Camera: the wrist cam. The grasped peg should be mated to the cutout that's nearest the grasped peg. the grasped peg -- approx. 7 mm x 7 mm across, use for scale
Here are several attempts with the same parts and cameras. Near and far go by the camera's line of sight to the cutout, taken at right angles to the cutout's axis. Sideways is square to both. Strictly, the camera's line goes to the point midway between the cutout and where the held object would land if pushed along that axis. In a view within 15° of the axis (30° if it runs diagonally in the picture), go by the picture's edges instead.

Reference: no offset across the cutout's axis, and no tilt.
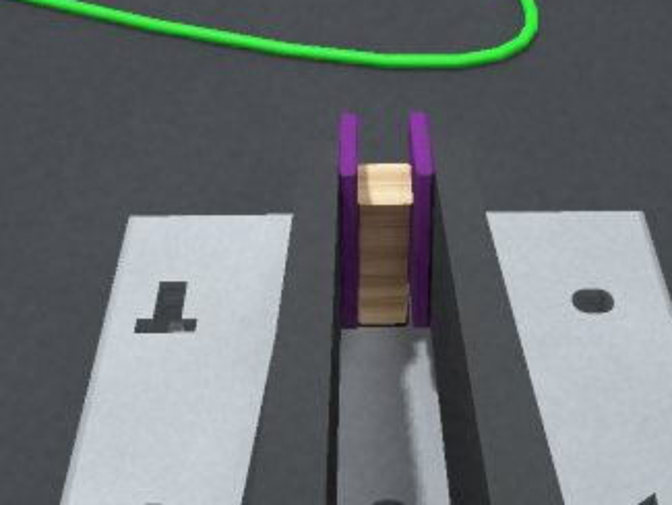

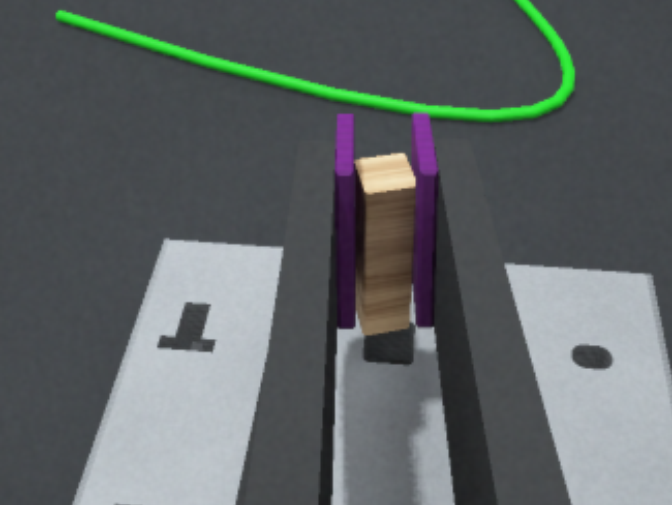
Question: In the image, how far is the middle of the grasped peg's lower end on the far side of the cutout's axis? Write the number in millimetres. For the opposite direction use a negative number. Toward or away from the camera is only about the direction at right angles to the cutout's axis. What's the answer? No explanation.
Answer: -3.8

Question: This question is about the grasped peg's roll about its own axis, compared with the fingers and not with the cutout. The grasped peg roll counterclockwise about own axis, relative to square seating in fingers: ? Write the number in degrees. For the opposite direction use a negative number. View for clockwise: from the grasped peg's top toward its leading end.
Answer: 12

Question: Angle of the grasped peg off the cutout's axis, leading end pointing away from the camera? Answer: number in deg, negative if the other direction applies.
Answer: -5
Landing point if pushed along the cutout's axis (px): (380, 362)

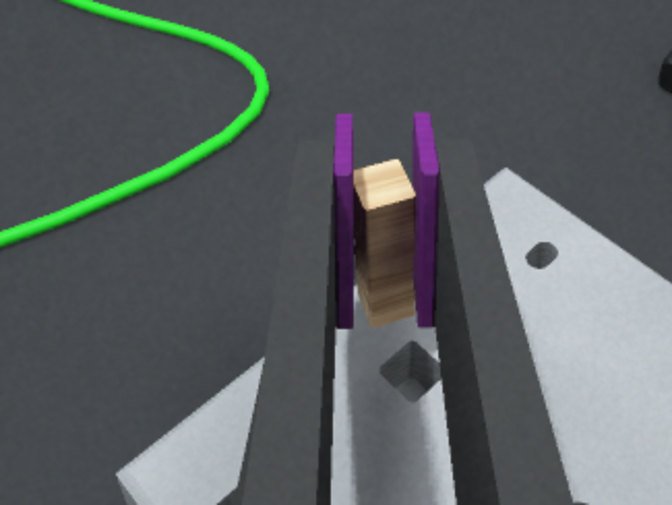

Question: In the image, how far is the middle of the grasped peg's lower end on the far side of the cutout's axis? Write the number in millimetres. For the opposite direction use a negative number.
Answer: 4.1

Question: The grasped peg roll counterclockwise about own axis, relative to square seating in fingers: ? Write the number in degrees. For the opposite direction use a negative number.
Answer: 17

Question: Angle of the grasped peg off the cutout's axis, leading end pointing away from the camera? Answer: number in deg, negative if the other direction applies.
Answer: 0
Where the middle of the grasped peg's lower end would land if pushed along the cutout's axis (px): (385, 346)

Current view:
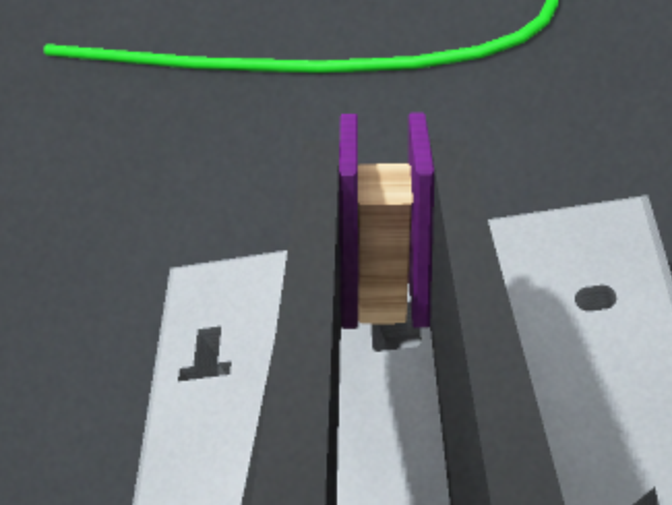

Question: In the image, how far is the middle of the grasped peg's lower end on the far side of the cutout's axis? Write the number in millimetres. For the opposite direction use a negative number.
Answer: -2.2

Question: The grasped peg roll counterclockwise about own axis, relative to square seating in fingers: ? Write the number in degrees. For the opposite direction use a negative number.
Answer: 0
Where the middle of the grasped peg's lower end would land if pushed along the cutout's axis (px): (397, 339)

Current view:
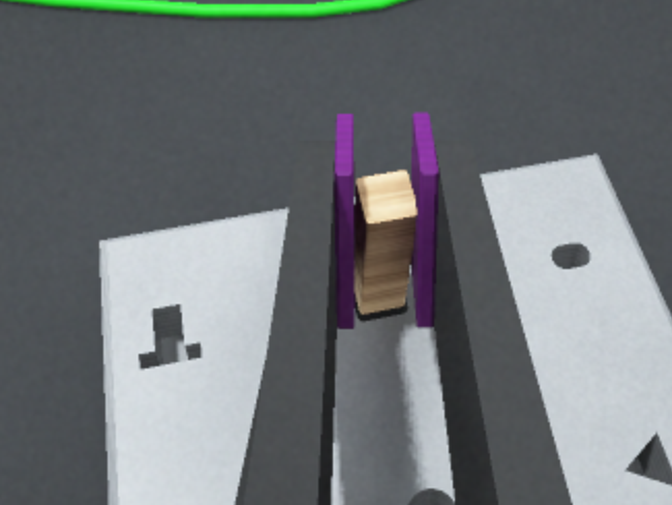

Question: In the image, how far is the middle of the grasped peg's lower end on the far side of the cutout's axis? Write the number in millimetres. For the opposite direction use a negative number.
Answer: 0.1

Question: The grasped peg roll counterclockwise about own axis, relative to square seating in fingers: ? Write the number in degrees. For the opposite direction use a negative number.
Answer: 12

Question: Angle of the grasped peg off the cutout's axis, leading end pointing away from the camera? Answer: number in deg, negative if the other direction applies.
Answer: 0
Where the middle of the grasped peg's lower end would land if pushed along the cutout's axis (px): (377, 293)

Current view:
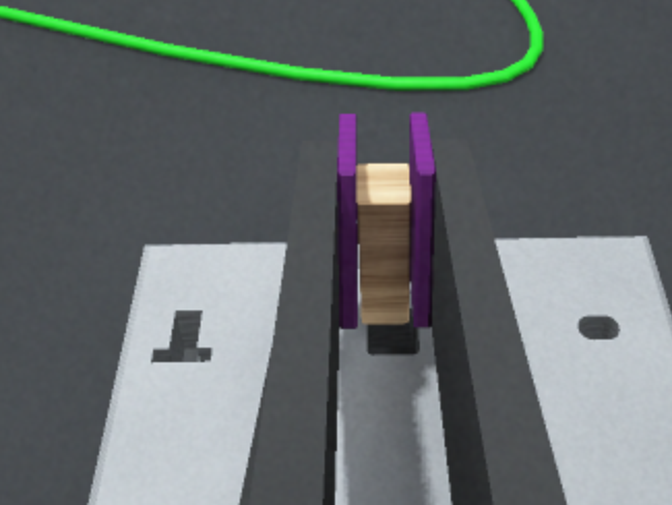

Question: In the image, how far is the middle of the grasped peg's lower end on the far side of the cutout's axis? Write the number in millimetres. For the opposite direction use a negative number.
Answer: 0.7

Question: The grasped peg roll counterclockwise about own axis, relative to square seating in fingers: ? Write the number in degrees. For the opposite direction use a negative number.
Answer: 0

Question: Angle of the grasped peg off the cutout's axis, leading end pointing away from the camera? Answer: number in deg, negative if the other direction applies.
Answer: 0
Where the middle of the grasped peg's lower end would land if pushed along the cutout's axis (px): (384, 327)

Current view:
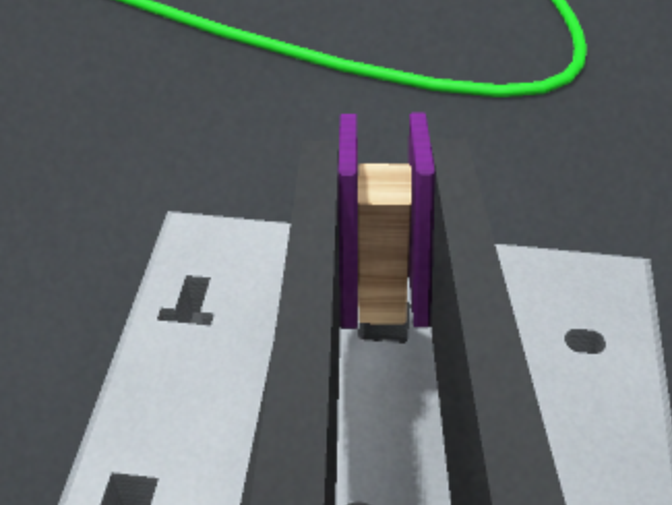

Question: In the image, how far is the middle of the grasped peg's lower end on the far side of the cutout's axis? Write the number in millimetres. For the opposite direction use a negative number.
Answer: -3.9

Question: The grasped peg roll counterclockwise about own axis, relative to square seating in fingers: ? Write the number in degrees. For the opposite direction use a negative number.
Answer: -2

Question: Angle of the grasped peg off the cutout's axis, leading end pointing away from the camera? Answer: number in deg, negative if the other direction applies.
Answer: 0
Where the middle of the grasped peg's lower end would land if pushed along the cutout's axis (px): (381, 341)
